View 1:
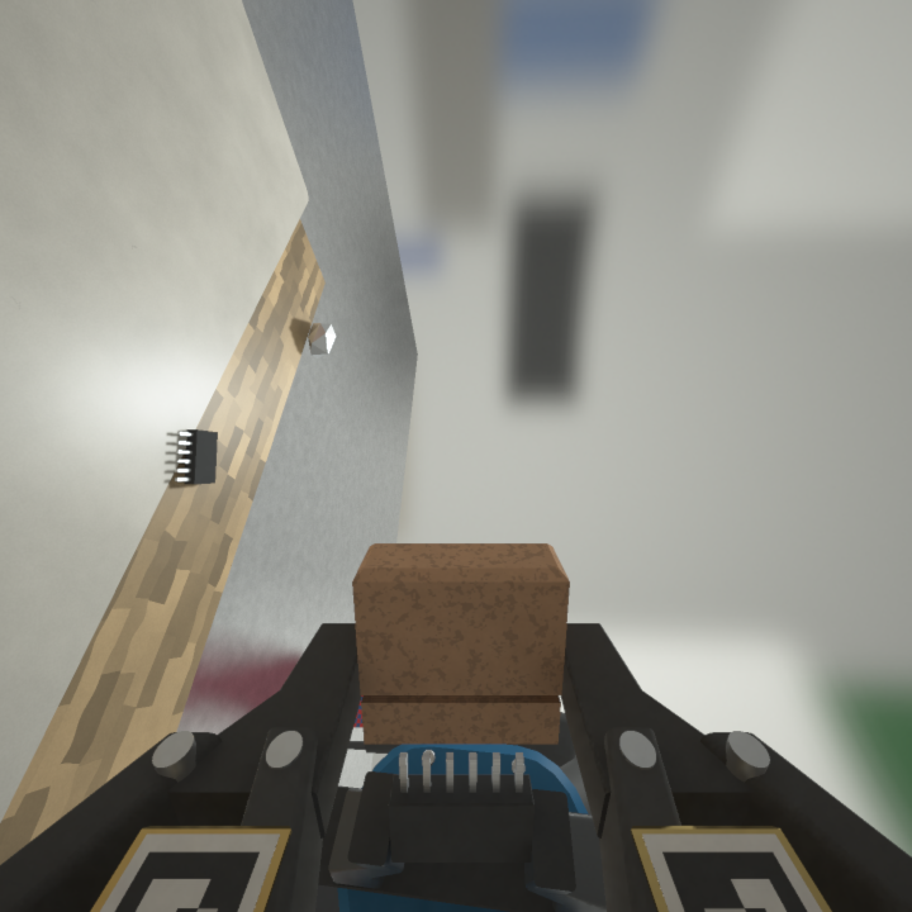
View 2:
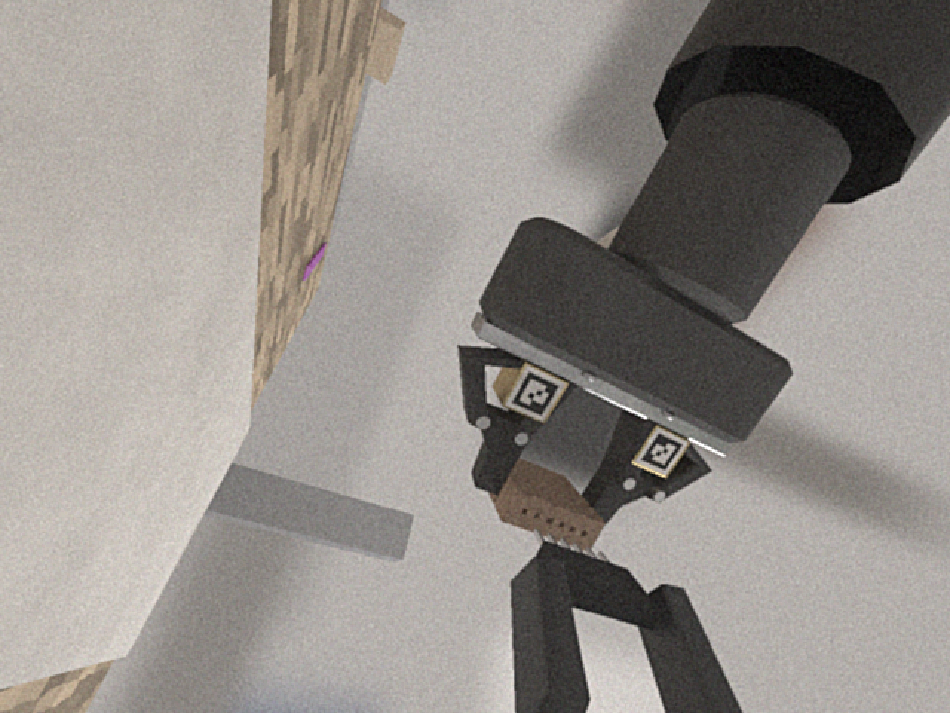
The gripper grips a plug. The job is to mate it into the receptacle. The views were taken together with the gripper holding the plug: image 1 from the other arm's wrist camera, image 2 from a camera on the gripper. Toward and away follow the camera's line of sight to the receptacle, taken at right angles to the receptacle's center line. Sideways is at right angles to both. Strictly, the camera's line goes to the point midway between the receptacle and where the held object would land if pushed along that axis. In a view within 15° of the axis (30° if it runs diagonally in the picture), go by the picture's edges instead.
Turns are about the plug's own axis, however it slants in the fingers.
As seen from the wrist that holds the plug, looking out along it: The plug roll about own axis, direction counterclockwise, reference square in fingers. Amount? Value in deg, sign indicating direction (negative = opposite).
-6

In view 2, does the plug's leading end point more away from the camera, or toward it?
Away
